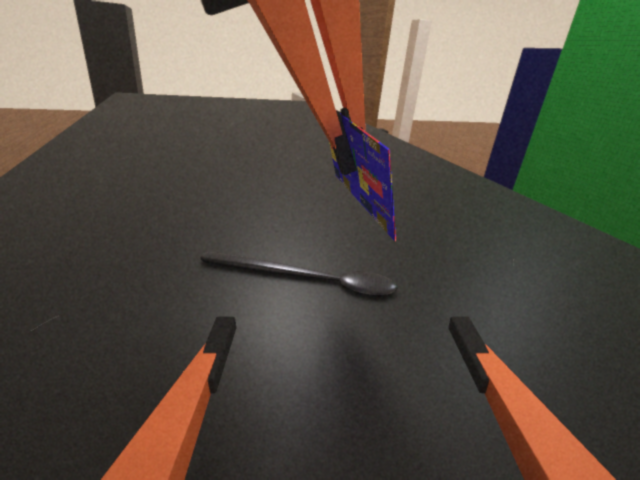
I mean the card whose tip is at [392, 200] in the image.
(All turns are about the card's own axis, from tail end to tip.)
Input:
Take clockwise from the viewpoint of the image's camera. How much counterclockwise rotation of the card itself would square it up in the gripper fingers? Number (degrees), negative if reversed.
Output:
2.8
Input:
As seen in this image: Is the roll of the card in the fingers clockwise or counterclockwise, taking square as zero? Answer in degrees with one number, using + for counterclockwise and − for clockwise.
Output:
-2.8
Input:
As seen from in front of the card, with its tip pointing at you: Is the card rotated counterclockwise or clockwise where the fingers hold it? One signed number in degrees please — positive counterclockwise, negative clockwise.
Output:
-2.8
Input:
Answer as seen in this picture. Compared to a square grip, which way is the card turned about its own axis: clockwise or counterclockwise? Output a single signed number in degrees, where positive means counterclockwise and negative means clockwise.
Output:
-2.8
